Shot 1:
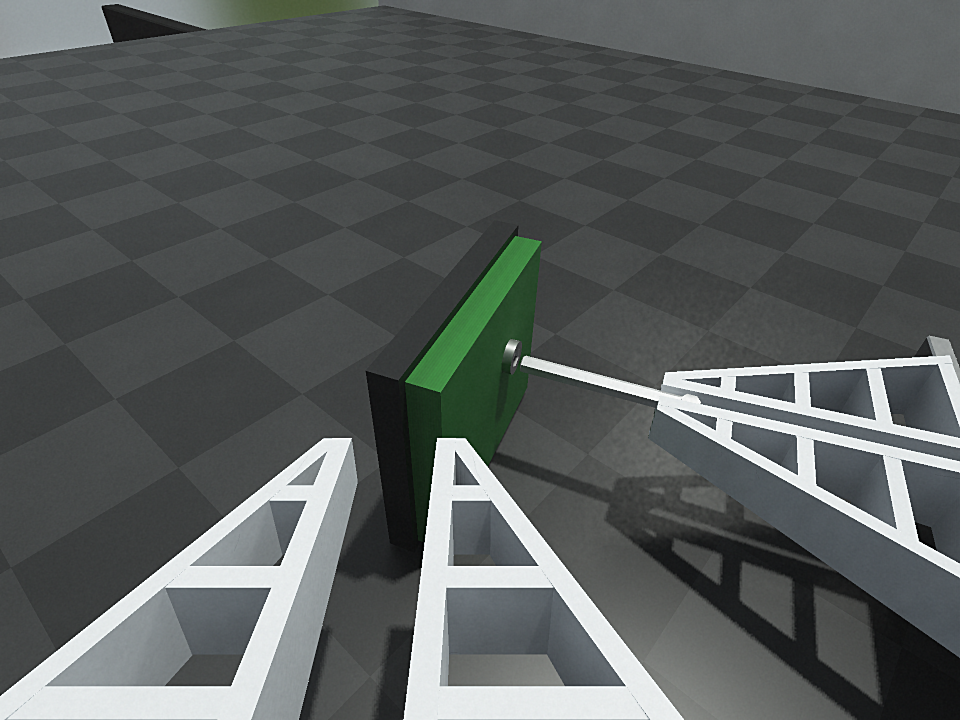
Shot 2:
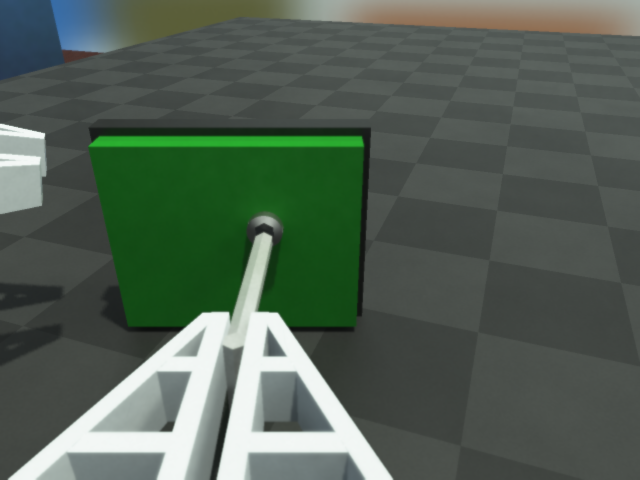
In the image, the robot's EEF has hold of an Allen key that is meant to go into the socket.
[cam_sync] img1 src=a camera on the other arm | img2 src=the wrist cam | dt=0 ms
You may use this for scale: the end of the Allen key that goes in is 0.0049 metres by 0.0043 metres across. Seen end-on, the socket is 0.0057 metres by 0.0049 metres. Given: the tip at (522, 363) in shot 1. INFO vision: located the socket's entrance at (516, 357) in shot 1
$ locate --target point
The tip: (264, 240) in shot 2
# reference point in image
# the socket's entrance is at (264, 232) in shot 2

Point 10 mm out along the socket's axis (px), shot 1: (550, 367)
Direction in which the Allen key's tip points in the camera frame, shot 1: [-0.92, -0.25, 0.31]
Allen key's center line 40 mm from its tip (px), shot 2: (240, 334)
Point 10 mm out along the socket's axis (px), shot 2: (260, 251)
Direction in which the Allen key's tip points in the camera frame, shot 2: [0.03, -0.47, 0.88]
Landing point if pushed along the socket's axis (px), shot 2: (264, 236)
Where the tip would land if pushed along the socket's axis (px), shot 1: (516, 361)
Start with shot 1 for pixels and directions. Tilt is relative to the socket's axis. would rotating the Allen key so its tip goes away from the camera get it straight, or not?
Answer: no
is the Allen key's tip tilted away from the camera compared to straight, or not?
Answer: yes
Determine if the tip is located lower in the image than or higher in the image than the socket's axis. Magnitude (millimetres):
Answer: Lower, 1.0 mm
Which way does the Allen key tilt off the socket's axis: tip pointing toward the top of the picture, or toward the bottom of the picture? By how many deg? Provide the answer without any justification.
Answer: Down, 0.2°
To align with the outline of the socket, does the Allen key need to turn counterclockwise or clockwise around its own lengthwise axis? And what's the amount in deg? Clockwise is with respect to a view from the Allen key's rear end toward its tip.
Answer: 0.0°
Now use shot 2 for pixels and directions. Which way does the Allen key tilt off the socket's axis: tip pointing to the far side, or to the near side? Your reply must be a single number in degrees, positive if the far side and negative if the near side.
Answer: +1.2
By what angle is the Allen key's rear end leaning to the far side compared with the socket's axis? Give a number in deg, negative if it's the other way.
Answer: -1.2
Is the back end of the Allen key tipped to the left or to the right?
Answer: left
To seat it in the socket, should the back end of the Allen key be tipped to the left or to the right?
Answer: right
